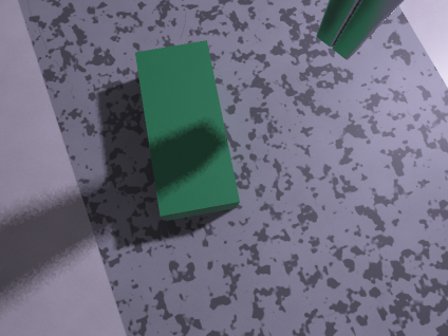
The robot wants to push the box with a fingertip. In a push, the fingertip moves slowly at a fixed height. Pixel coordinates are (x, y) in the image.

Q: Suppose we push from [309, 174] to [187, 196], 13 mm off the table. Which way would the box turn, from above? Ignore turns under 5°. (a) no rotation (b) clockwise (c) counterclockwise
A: b
